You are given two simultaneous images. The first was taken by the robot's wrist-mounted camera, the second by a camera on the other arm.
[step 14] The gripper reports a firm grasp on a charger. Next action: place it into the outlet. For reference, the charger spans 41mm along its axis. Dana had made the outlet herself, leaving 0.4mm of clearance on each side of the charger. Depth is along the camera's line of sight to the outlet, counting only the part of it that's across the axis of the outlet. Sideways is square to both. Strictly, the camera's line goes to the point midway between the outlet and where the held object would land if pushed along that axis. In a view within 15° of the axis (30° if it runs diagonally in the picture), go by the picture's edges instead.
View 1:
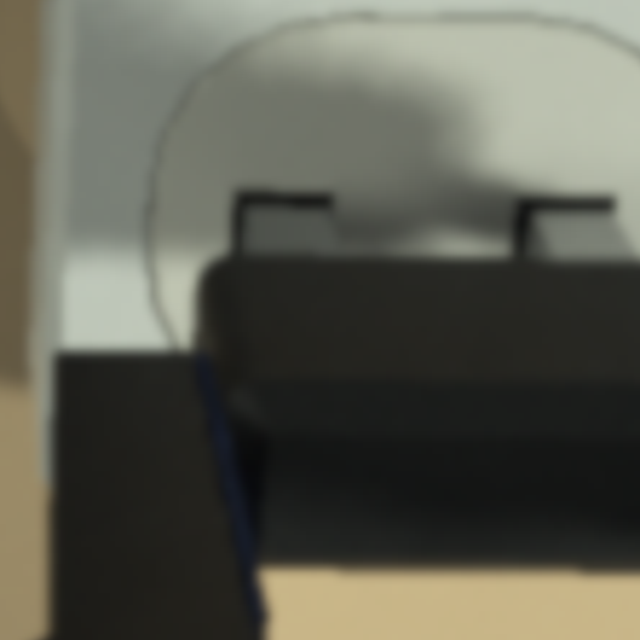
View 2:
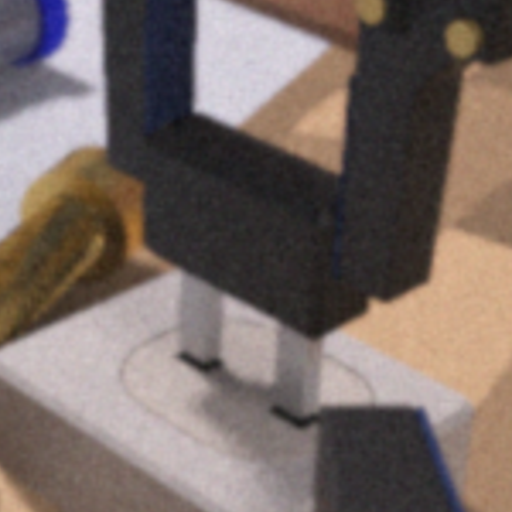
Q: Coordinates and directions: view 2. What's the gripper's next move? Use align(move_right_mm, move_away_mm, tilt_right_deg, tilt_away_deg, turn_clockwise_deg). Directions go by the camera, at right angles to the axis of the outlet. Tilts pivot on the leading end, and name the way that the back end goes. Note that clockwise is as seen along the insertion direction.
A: align(0.1, 0.1, 0, 0, 0)
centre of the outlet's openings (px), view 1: (422, 225)
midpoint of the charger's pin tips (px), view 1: (425, 231)
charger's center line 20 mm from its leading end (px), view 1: (476, 347)
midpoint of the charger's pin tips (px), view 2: (246, 379)
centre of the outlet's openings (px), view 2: (246, 386)
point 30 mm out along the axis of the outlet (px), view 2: (254, 226)
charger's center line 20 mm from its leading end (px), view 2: (252, 274)
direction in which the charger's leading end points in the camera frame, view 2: [-0.01, 0.85, 0.52]
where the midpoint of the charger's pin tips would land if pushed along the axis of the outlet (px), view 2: (246, 386)
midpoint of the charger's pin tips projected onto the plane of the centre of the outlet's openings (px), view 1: (422, 224)
